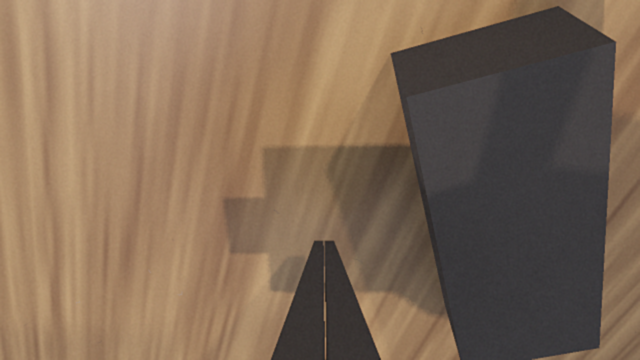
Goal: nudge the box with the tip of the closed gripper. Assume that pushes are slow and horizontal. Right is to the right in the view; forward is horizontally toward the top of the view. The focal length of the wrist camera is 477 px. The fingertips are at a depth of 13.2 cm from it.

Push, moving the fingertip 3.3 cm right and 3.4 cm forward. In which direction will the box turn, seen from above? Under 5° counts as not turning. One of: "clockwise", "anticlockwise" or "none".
clockwise
